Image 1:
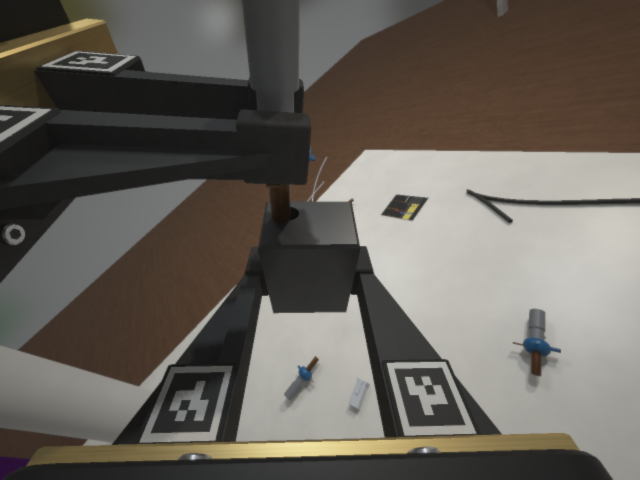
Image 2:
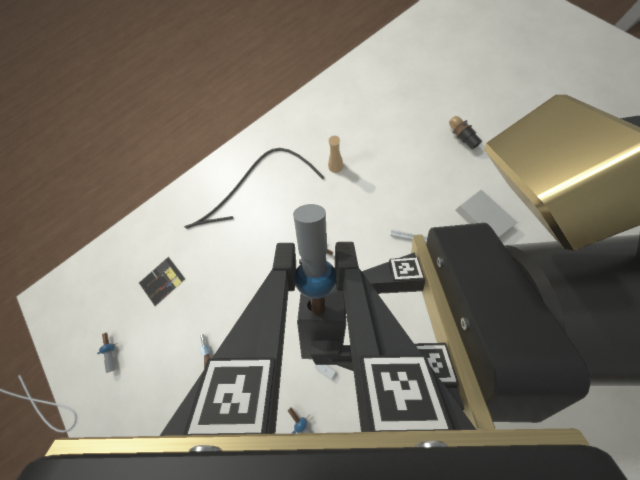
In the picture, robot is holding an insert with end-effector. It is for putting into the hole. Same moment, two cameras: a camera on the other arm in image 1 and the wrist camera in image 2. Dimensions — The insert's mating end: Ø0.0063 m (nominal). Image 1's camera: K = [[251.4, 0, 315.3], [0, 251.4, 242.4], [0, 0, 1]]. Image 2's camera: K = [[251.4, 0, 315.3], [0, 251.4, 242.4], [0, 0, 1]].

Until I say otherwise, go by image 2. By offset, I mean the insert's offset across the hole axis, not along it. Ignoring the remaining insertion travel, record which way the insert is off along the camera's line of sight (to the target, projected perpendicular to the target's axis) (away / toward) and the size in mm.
Toward, 2.6 mm

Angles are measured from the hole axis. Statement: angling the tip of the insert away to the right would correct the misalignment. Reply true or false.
false

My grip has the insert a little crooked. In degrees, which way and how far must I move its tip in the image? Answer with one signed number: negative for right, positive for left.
3°

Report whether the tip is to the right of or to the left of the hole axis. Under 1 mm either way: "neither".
right

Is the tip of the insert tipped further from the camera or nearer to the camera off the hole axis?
nearer
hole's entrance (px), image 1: [289, 213]
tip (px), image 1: [281, 217]
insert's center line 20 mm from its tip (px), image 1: [278, 159]
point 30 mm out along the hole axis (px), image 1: [281, 121]
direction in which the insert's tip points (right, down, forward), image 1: [-0.06, 0.71, 0.70]
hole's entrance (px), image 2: [314, 305]
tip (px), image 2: [318, 309]
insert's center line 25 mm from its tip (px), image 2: [315, 272]
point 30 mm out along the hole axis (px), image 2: [313, 262]
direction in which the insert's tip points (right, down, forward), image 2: [0.06, 0.75, 0.65]
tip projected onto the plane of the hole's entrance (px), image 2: [318, 309]
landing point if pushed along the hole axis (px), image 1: [281, 217]
